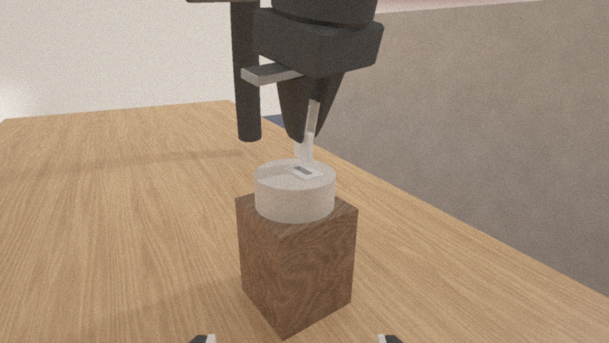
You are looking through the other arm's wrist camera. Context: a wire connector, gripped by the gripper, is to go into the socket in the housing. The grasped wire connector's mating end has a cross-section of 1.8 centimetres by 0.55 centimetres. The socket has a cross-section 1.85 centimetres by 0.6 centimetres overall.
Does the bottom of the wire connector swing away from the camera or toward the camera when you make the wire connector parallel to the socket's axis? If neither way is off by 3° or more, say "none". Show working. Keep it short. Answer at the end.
If it were straight, the wire connector would be seen about 70° from end-on
It's seen about 65° from end-on
Its top leans 70 - 65 = 5° toward the camera, so its bottom points away from the camera
Final answer: Toward

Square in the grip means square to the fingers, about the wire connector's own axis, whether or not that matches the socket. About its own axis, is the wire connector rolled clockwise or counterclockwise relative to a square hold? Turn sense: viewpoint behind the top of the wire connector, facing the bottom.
Clockwise

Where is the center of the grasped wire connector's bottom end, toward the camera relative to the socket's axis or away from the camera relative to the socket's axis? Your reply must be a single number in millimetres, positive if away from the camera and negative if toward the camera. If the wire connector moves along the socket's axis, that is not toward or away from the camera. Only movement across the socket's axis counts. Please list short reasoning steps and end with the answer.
Bottom at [303, 158], socket at [303, 170]
Gap along the axis ≈ 5.3 mm
Pushed straight in, it lands at [302, 164]
Its miss has a component of 5.6 px away from the camera
Scale that way ≈ 0.47 px/mm
Offset = 5.6 / 0.47 = 11.9 mm
Final answer: 11.9

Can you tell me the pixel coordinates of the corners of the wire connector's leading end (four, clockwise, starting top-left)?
[293, 155], [299, 153], [312, 161], [307, 163]

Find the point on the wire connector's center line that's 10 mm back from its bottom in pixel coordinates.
[303, 147]

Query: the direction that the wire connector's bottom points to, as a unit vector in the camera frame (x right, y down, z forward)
[-0.01, 0.88, 0.47]

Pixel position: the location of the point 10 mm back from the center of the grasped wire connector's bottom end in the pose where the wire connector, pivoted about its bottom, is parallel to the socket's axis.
[303, 146]

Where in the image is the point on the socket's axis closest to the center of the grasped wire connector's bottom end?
[303, 164]
